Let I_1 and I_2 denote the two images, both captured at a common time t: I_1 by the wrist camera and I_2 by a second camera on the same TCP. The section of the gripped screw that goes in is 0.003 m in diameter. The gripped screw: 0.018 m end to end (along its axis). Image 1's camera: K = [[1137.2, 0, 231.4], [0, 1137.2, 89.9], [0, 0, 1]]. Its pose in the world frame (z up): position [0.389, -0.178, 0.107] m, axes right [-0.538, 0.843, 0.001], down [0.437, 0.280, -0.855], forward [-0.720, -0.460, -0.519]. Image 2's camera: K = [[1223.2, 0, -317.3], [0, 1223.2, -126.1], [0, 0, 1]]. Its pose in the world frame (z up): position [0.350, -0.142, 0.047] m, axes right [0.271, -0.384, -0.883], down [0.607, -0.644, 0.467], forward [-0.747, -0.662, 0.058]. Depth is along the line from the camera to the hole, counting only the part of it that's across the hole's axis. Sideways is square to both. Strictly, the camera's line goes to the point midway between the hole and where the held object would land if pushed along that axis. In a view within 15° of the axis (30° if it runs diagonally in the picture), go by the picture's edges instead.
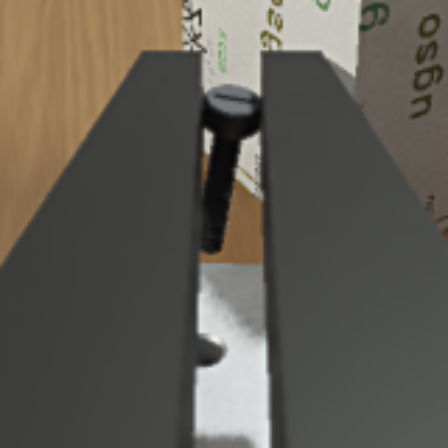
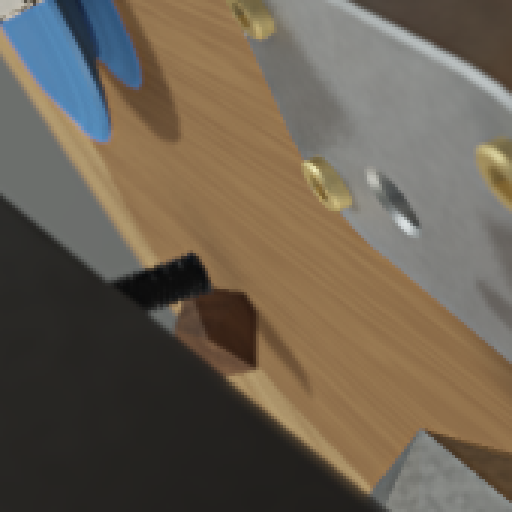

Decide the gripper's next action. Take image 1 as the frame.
Swing the gripped screw's rear end 8° to the left, pivoting on its tip. Shift the gripped screw 1 mm to the left and 1 mm toward the viewer. Then push it straight in.
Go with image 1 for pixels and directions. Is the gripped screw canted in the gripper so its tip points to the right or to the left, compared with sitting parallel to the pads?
Left
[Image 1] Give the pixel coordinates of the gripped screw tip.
(208,245)
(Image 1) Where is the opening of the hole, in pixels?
(203,350)
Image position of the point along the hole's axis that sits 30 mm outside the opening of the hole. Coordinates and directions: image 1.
(199,113)
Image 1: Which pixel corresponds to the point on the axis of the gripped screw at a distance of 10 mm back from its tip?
(222,166)
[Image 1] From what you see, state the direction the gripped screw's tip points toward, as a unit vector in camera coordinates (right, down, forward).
[-0.15, 0.84, 0.52]
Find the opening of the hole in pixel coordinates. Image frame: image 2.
(393,201)
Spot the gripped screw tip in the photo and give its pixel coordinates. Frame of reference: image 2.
(202,272)
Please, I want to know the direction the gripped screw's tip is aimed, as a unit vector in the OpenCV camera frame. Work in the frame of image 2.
[0.94, -0.34, -0.03]
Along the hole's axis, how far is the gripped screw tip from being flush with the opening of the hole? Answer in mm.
13 mm
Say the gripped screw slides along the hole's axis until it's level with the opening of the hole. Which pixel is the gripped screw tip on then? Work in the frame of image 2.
(378,185)
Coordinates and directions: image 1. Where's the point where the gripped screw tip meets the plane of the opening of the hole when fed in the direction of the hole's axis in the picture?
(209,341)
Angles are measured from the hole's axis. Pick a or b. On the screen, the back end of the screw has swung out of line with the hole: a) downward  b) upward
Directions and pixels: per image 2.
b
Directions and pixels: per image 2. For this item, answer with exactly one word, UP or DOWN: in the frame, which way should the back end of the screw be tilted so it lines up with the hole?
DOWN
